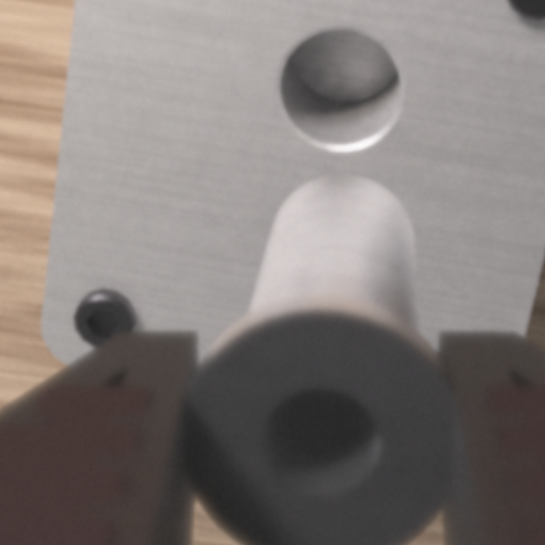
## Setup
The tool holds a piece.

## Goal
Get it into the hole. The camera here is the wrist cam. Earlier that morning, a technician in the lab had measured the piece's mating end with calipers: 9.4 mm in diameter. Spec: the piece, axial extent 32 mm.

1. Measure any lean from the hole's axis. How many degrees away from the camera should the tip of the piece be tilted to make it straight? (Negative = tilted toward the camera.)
-7°
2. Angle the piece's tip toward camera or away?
toward
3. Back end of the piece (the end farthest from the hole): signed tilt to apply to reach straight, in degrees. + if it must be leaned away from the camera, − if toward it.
7°
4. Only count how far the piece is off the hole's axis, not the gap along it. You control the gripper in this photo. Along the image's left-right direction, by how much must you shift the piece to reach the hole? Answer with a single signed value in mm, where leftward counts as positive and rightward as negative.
+2 mm
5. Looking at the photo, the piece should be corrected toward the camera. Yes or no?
Yes
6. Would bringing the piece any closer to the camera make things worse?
No
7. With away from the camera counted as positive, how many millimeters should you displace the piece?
-3 mm
